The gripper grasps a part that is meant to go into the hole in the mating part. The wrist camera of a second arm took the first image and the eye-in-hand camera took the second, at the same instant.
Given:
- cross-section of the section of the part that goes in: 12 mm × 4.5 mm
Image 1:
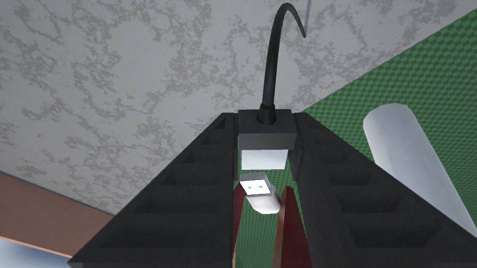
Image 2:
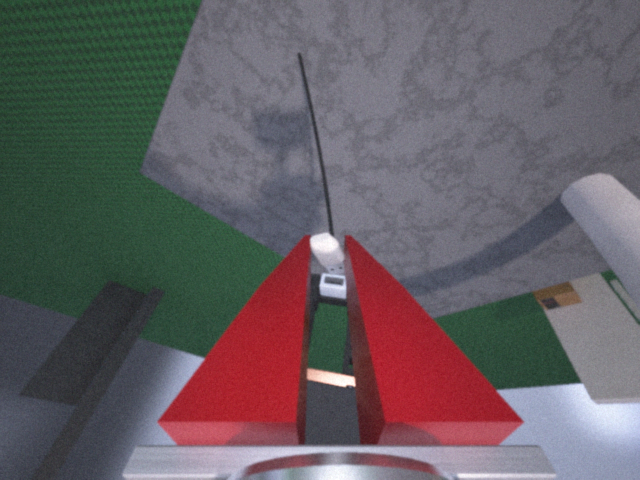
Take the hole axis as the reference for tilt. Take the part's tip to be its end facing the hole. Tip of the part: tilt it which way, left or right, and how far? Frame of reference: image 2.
20° to the left

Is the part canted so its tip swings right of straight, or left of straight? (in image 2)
Right

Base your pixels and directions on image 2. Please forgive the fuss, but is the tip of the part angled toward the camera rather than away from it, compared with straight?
Yes

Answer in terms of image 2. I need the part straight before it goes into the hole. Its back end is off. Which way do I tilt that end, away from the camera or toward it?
Toward the camera.

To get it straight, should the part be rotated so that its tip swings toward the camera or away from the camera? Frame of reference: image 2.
Away from the camera

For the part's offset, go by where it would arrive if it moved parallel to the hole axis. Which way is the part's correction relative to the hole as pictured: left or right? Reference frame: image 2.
Left

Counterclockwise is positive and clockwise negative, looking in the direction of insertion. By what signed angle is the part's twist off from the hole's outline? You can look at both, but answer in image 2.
+8°

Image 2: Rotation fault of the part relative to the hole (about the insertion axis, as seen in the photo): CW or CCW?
CCW
